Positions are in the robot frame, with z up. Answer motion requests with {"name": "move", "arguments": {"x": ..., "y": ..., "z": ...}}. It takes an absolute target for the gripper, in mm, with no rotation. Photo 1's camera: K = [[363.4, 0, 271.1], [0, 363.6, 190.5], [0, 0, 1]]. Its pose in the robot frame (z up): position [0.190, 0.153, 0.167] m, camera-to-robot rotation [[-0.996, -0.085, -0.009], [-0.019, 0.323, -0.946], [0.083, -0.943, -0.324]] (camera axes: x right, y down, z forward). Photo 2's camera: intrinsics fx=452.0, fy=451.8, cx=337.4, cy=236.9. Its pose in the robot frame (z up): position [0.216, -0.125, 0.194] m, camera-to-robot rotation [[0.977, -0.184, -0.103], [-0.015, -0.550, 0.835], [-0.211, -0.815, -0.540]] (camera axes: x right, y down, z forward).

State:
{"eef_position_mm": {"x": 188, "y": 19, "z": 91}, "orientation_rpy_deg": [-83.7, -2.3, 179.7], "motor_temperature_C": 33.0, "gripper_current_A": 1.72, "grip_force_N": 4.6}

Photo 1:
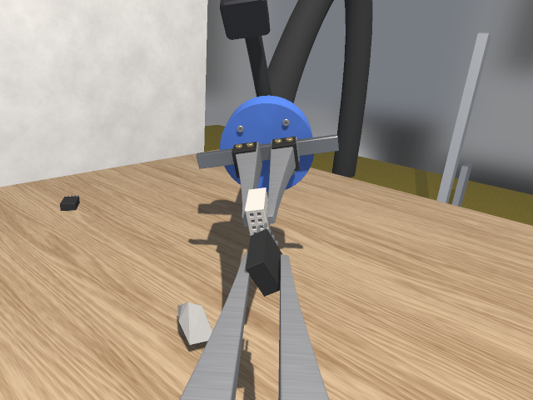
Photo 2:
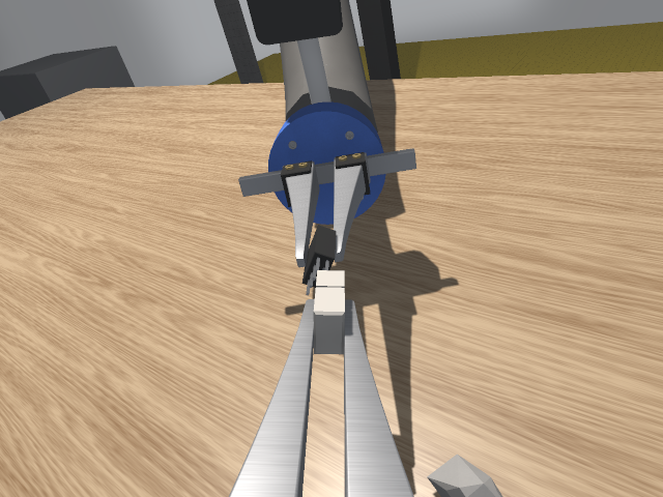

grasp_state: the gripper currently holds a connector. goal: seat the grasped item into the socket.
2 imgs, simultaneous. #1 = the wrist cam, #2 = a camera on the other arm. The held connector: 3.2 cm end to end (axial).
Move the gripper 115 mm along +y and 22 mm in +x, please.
{"name": "move", "arguments": {"x": 210, "y": 134, "z": 91}}
